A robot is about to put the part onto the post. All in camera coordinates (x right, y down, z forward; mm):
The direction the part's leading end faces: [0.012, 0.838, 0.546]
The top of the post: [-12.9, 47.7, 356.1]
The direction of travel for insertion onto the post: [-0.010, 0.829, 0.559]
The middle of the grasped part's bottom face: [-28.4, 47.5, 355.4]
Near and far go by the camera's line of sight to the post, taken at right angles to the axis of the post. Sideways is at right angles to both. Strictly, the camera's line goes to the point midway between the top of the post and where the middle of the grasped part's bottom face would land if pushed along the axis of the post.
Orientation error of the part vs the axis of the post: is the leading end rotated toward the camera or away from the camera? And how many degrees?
toward, 1°
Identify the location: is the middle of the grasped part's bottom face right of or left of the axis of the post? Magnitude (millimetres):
left, 15.5 mm
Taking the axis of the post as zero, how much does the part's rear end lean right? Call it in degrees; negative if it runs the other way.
-1
